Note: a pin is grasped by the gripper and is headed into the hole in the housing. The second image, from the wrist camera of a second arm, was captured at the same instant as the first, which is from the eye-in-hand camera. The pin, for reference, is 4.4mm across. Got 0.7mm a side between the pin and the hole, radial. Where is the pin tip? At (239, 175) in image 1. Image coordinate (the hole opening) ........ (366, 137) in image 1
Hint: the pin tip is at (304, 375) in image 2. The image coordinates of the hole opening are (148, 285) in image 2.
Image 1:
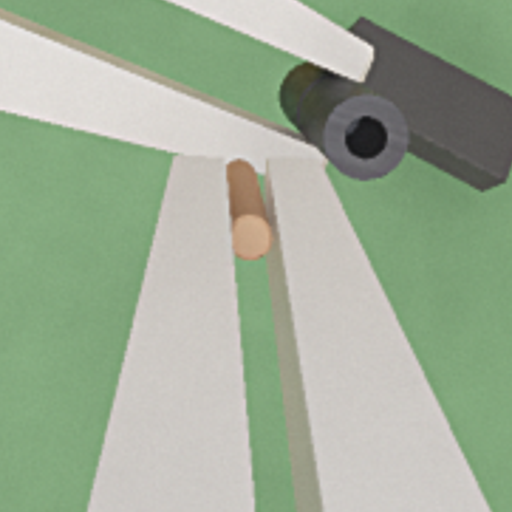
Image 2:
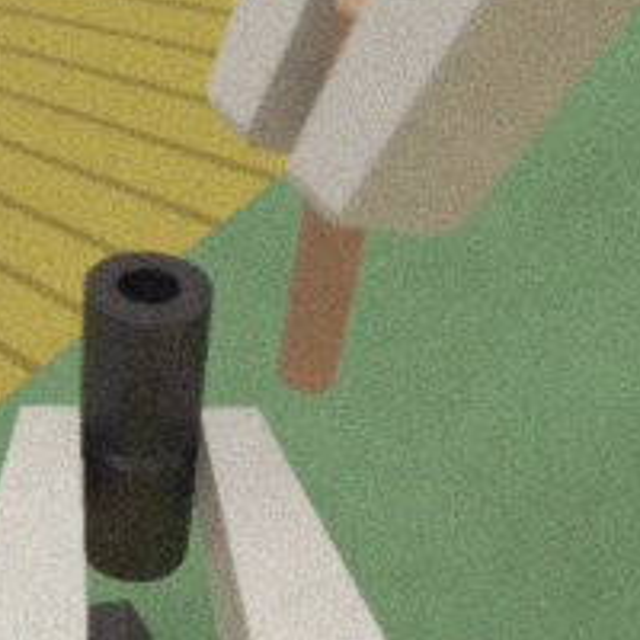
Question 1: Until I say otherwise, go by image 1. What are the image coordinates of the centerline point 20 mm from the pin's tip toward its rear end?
(245, 210)

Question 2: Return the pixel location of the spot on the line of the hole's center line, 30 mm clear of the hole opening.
(448, 203)

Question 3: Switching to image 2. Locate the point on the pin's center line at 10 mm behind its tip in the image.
(323, 277)

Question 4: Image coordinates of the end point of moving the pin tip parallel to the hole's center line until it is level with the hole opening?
(302, 390)

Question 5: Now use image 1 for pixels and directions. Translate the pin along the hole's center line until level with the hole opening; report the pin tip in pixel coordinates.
(237, 172)

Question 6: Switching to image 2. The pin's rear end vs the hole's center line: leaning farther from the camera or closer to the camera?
Closer

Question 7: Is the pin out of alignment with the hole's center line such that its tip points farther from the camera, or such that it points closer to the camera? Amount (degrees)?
8° farther

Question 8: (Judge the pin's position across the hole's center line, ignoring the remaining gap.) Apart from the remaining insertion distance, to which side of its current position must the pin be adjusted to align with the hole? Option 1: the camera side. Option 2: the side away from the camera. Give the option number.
2

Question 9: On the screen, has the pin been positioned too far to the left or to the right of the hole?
It has been positioned too far to the right.

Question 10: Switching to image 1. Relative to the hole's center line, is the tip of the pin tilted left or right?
Right
